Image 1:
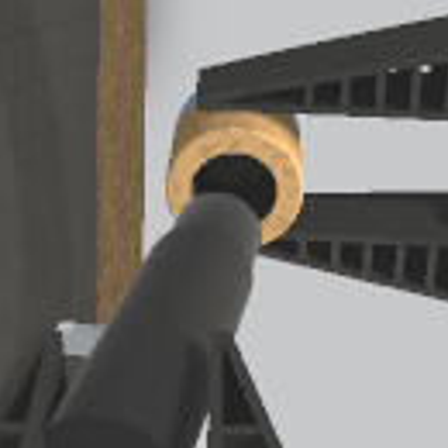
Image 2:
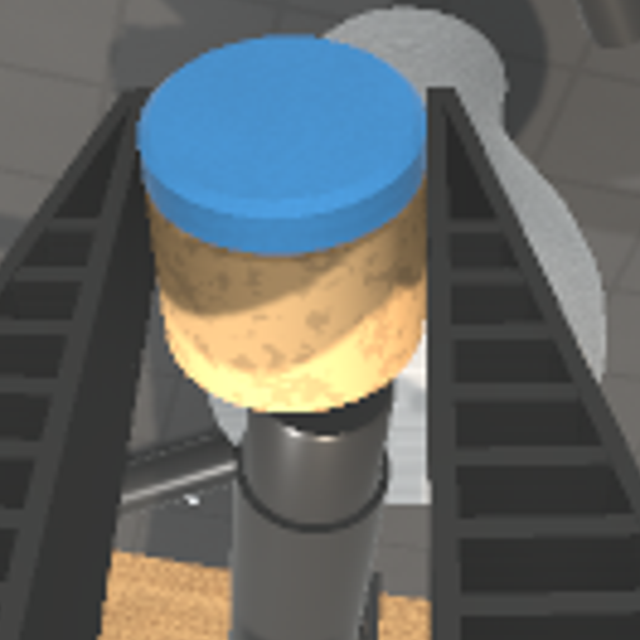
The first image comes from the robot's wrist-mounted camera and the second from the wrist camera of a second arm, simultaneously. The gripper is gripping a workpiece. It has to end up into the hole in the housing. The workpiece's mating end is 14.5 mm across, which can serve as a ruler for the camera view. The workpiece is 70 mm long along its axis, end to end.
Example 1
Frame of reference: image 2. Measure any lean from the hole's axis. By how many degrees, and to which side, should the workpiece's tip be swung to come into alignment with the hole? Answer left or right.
6 degrees, left
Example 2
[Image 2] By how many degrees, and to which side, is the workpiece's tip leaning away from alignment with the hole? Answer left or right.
6 degrees, right
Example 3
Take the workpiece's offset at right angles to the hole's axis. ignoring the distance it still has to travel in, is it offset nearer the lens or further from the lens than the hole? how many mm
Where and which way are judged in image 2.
further from the lens, 1.9 mm
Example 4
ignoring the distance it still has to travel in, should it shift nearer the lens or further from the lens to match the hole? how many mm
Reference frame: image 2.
nearer the lens, 1.9 mm
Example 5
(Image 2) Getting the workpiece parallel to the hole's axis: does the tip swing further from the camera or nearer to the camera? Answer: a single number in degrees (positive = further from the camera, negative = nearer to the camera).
9
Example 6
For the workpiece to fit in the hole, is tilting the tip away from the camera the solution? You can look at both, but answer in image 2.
Yes
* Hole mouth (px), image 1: (234, 191)
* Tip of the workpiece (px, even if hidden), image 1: (219, 231)
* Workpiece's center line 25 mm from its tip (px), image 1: (188, 298)
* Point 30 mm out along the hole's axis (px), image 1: (228, 284)
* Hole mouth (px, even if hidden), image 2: (295, 317)
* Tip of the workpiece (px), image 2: (323, 376)
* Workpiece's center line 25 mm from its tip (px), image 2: (308, 500)
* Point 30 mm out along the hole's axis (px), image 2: (310, 514)
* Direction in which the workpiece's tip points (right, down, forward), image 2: [0.11, -0.72, -0.69]
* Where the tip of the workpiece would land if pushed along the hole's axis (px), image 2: (318, 301)
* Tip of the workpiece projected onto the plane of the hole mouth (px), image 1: (221, 201)
